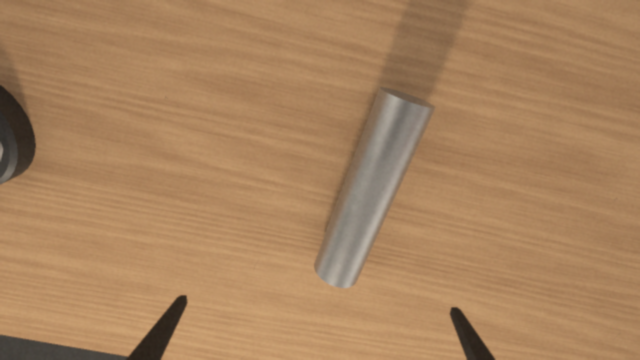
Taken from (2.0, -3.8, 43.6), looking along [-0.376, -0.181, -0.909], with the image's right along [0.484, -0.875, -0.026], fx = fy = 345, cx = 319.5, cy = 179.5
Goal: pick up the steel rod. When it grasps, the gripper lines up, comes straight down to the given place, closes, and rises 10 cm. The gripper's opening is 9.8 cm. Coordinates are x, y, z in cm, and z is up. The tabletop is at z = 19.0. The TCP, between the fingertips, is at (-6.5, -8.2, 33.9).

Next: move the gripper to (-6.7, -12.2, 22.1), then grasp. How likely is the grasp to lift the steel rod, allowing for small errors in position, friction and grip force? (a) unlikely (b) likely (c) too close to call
a

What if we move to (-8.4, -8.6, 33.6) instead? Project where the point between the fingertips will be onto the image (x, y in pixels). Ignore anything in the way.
(305, 333)
